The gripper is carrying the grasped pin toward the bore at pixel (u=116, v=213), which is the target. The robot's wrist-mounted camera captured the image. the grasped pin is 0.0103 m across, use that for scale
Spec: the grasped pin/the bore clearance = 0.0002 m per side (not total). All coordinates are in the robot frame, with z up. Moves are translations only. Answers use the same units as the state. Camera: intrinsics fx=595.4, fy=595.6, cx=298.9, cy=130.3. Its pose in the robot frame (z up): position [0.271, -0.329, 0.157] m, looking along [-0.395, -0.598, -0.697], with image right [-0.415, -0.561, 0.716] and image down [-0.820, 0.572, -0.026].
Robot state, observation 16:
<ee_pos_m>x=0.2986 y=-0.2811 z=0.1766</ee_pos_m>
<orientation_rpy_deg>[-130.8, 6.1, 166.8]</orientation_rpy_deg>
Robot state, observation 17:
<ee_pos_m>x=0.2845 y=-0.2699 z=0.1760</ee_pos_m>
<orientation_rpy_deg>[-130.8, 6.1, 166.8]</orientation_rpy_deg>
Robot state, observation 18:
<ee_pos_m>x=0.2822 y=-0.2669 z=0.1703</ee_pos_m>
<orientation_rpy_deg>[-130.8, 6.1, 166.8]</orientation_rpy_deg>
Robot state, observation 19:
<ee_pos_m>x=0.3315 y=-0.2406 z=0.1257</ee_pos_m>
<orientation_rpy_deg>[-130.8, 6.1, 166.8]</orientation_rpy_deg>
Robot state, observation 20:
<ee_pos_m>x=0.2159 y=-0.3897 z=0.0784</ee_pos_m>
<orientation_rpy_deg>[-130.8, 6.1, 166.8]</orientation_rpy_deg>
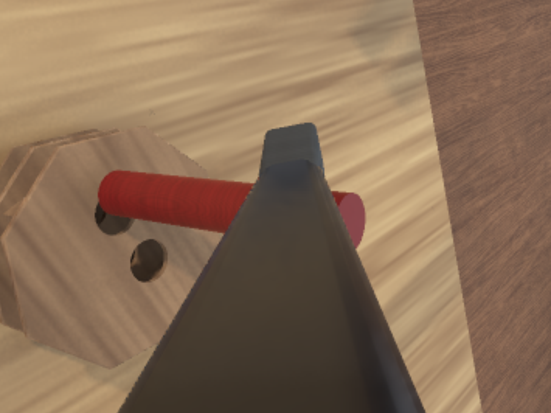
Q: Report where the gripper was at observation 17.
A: x=0.2845 y=-0.2699 z=0.1760
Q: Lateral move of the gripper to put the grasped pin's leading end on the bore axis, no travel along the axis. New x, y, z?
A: x=0.2105 y=-0.3884 z=0.0784
